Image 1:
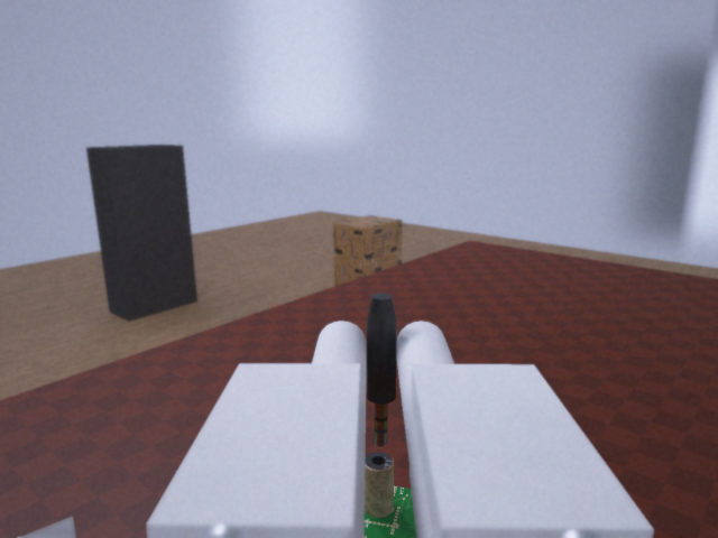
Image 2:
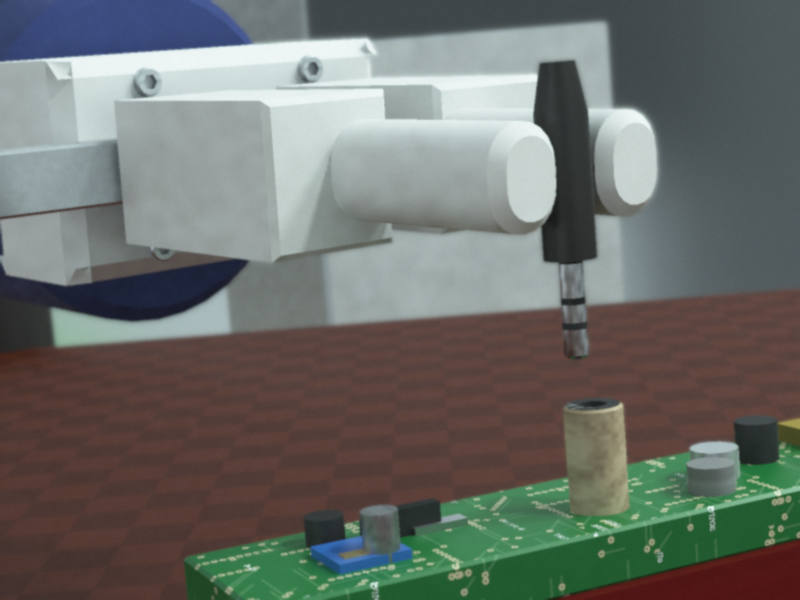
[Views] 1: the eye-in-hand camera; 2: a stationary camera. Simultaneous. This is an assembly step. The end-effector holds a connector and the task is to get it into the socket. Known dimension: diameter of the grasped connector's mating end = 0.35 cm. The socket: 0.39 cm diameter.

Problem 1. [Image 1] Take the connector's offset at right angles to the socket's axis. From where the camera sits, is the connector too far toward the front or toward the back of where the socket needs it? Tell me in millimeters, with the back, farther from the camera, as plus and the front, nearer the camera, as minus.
-2.0 mm
